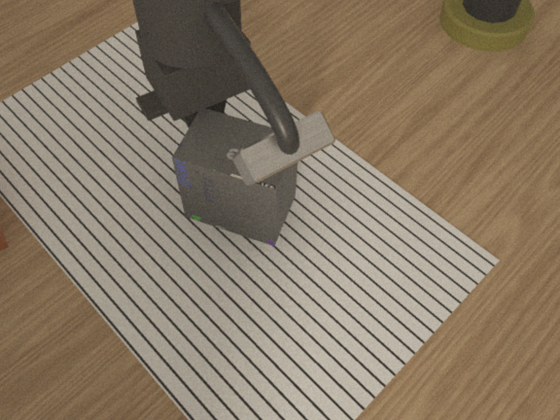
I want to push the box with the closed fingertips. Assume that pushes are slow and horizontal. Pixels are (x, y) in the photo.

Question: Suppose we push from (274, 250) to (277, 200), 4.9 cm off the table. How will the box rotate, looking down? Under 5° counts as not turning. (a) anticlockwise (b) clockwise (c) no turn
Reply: a
